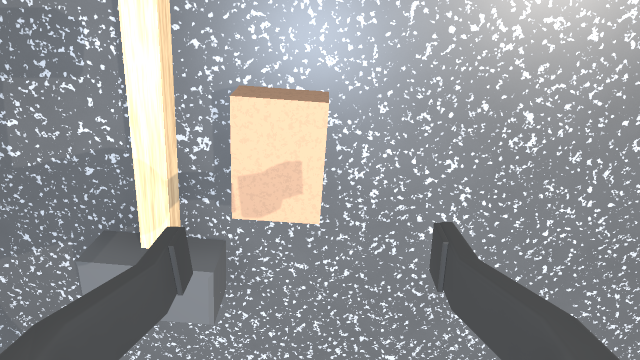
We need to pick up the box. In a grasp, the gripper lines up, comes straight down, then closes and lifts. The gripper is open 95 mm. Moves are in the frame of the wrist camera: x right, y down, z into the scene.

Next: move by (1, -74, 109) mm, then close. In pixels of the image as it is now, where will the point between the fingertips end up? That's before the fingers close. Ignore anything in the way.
(316, 108)

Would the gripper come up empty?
Yes.
